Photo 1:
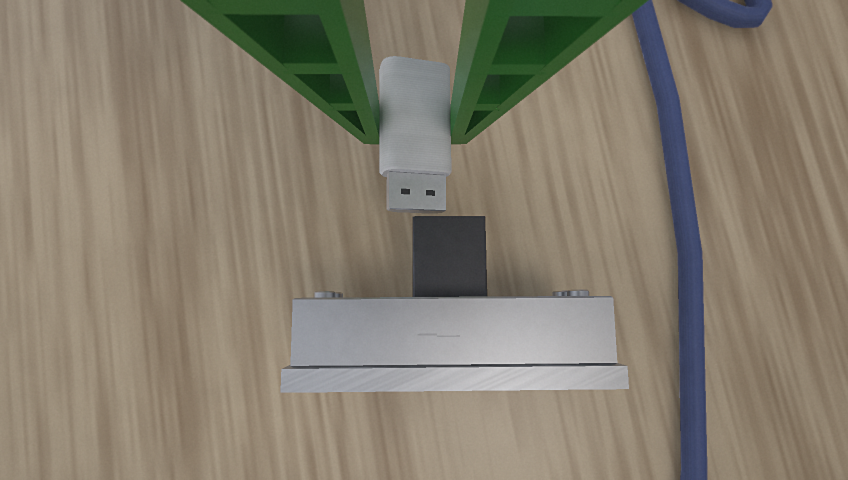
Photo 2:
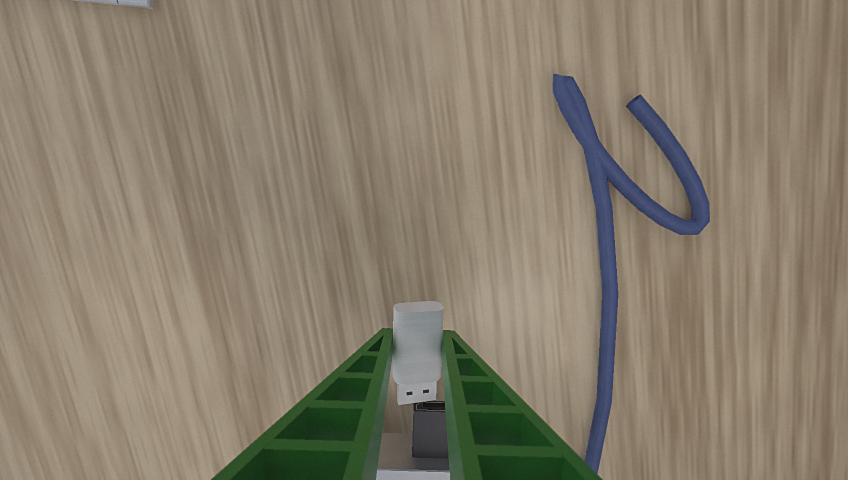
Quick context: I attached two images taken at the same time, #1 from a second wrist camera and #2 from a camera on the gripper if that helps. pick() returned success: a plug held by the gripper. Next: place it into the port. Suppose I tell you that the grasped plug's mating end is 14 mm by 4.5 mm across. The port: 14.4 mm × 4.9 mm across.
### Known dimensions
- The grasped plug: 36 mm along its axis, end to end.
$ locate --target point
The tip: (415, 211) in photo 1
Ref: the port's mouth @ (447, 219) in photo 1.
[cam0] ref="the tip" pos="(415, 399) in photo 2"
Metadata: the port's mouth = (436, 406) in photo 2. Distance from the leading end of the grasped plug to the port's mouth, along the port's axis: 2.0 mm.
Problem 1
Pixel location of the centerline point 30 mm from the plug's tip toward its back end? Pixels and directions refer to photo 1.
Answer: (414, 92)

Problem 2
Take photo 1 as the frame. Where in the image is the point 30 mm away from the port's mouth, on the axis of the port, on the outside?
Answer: (446, 100)

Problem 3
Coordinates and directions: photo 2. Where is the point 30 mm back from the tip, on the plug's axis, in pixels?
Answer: (418, 323)

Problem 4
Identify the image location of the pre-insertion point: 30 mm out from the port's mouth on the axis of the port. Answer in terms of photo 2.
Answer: (439, 328)

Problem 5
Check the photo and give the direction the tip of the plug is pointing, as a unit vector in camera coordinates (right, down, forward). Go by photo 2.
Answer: [-0.03, 0.98, 0.22]

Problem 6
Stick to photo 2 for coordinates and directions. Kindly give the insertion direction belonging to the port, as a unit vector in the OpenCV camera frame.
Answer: [-0.03, 0.98, 0.19]

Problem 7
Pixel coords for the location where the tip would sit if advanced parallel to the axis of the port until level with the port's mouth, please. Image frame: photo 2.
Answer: (415, 404)

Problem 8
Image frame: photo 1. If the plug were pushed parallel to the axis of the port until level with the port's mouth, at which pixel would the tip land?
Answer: (415, 219)

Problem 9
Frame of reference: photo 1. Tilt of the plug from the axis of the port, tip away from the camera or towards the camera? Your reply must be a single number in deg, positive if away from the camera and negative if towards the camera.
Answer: +2

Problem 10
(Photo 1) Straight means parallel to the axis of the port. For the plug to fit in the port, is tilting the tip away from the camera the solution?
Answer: No

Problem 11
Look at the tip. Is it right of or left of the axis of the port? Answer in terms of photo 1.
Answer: left

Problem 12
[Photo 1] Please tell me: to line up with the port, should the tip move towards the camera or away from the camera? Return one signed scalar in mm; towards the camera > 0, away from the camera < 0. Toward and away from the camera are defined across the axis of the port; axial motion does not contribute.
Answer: +0.5

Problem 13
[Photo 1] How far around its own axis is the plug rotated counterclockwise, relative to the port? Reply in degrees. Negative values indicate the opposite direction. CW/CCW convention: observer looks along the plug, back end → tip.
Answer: +15

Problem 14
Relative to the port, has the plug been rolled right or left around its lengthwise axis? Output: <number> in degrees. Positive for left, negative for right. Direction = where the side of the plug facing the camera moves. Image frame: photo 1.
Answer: -15

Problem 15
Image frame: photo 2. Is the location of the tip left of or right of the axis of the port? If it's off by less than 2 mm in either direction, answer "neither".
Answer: left

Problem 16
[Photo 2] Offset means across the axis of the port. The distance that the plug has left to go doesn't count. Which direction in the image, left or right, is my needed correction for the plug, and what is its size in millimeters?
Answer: Right, 7.7 mm
